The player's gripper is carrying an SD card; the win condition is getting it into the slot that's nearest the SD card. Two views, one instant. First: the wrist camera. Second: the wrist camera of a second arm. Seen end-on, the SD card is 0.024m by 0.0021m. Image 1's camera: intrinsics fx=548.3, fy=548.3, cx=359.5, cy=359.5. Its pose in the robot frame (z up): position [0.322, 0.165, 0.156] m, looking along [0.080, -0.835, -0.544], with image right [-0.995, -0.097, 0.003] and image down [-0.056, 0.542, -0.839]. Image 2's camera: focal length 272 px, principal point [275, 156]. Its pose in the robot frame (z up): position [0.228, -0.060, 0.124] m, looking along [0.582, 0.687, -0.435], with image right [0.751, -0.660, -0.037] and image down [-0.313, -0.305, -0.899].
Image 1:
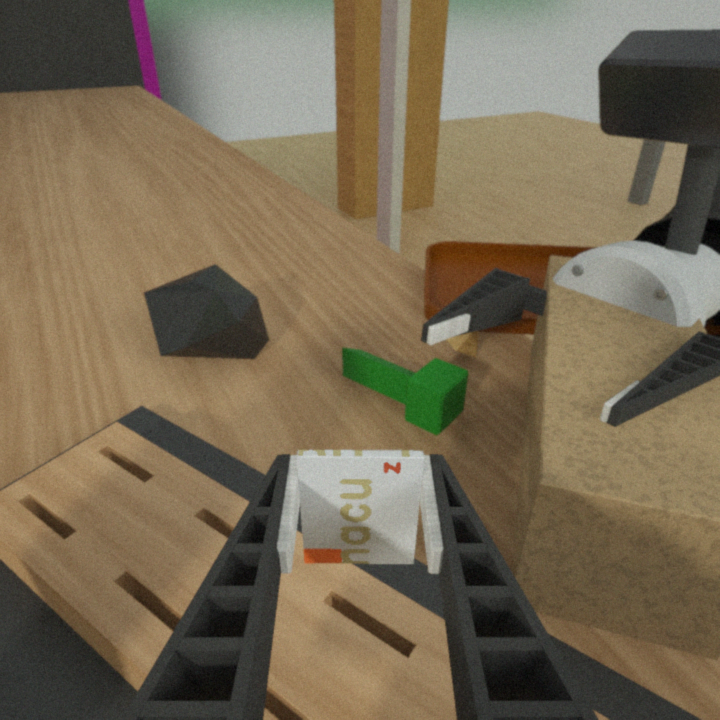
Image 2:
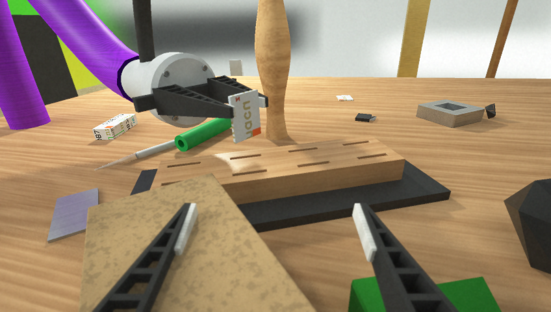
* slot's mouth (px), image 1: [367, 621]
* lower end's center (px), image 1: [358, 560]
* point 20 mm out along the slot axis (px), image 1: [368, 571]
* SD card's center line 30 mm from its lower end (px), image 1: [360, 461]
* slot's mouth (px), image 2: [250, 172]
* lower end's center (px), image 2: [247, 138]
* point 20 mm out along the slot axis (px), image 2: [247, 147]
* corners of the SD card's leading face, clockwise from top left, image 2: [233, 143], [259, 132], [261, 133], [235, 144]
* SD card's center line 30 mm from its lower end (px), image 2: [243, 95]
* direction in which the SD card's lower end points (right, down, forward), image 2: [0.05, 0.90, 0.44]
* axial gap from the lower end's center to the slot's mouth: 26 mm
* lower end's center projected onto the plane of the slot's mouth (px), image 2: [250, 170]
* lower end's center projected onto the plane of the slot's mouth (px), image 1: [358, 627]
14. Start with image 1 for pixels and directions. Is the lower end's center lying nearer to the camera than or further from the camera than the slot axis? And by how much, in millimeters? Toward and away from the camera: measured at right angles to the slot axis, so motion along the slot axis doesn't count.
nearer, 2 mm
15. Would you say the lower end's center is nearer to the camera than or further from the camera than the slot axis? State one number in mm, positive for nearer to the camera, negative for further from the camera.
2
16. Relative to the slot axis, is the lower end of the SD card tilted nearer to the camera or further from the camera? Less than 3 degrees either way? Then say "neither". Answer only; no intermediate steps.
neither
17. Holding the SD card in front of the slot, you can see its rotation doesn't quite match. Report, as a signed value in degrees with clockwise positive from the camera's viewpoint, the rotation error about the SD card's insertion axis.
-35 degrees
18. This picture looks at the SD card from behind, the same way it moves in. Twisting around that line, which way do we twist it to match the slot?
Clockwise.
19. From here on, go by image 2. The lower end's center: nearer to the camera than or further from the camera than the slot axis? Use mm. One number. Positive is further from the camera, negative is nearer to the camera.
3
